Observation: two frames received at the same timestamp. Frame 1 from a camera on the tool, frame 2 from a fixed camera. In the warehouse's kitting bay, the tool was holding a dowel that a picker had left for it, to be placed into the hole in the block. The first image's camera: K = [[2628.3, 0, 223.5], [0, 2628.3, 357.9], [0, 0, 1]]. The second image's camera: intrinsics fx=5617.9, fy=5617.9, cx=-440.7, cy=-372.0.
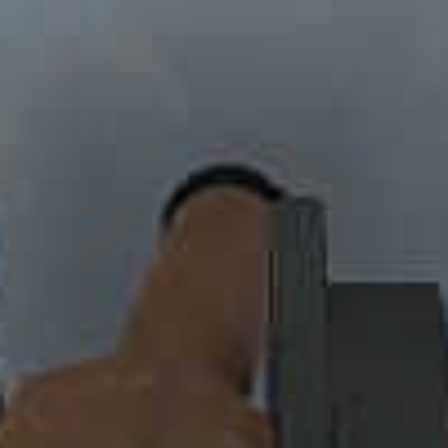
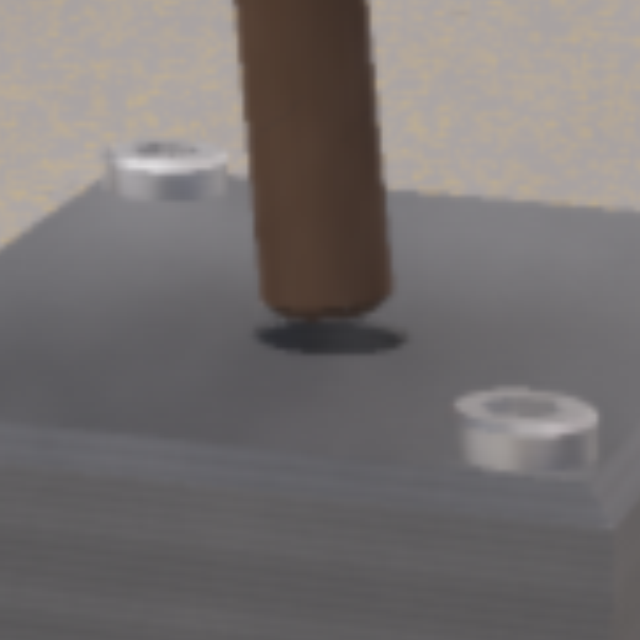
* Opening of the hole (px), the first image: x=228, y=231
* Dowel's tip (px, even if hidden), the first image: x=229, y=241
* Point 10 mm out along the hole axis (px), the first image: x=230, y=285
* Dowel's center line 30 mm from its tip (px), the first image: x=158, y=438
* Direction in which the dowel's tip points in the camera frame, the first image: [0.10, -0.32, 0.94]
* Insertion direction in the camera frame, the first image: [-0.01, -0.32, 0.95]
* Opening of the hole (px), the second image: x=330, y=335
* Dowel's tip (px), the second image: x=328, y=310
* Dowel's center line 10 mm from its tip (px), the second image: x=310, y=111
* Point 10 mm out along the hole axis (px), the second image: x=332, y=137
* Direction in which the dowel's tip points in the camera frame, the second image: [0.10, 0.99, 0.07]
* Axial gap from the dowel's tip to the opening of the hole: 1.3 mm
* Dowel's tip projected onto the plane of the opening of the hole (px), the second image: x=328, y=336
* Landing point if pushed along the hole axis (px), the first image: x=228, y=235

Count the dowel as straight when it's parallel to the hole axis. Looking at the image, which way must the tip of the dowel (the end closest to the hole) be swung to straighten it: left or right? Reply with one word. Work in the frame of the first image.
left
